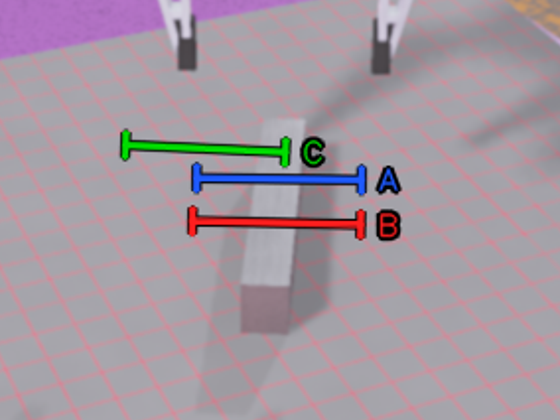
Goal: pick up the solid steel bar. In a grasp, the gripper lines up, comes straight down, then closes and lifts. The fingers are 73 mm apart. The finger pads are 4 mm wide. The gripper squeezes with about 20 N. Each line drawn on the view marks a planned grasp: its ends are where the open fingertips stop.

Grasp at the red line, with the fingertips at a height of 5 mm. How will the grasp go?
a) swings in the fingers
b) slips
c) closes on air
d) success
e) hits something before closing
d
